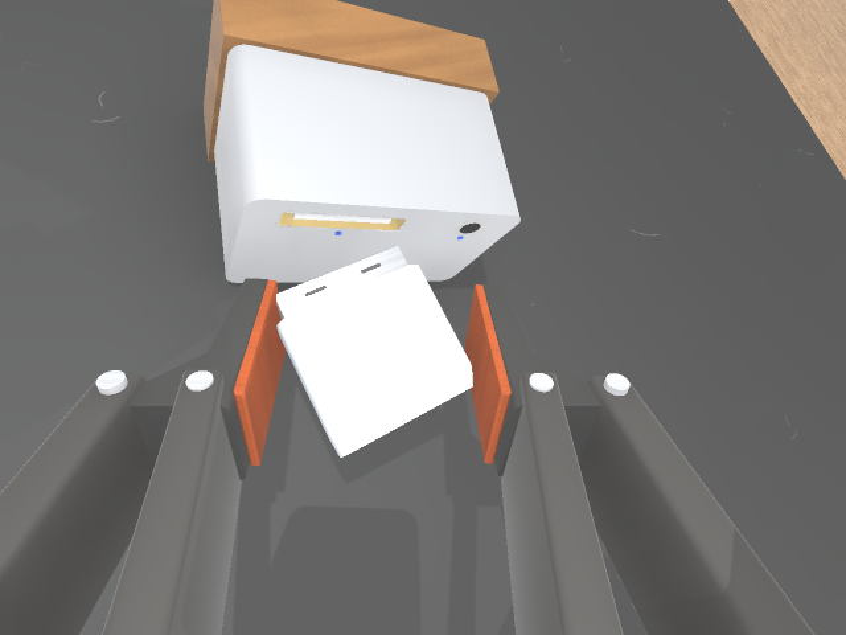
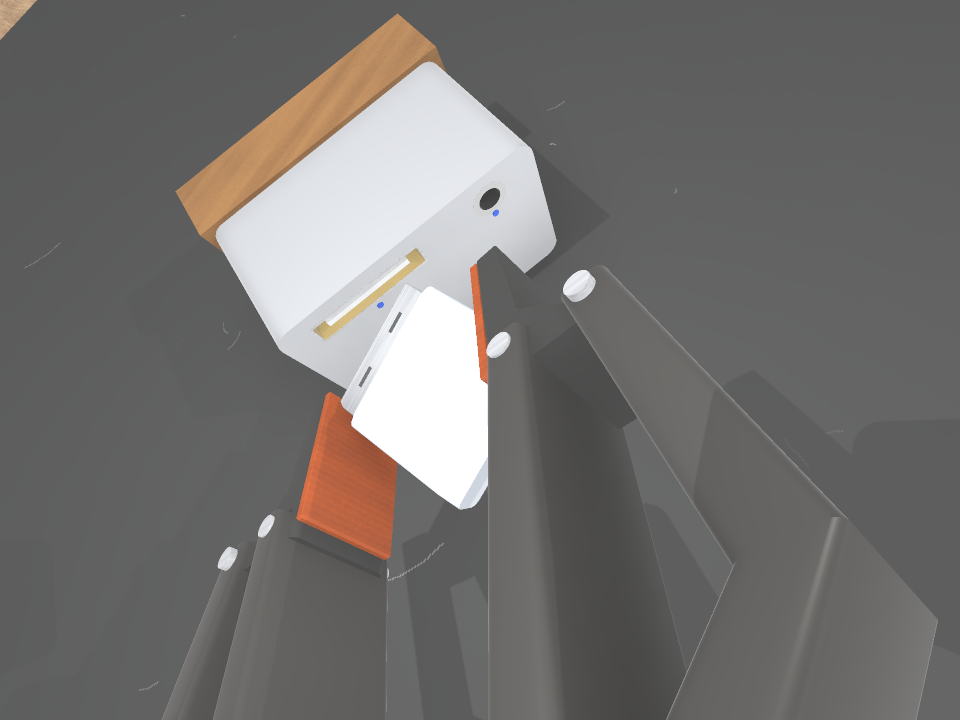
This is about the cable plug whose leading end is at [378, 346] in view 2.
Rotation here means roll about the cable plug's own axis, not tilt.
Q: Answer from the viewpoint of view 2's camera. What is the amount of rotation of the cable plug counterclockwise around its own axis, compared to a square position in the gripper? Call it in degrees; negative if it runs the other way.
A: -9.7
